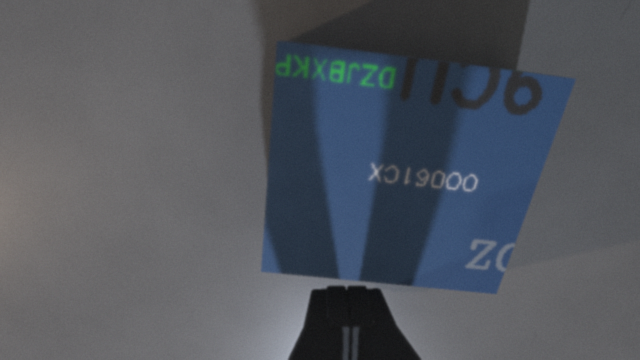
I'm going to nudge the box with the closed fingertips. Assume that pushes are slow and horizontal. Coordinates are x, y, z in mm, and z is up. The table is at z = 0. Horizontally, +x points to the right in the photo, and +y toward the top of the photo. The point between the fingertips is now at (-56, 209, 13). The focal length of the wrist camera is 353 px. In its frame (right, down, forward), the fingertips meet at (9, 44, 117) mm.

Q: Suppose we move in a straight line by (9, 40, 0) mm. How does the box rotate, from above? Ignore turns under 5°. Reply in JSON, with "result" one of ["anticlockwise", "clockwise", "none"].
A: {"result": "none"}

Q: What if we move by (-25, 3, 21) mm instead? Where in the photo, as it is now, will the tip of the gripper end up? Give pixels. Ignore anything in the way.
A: (258, 359)

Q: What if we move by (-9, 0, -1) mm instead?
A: (319, 309)
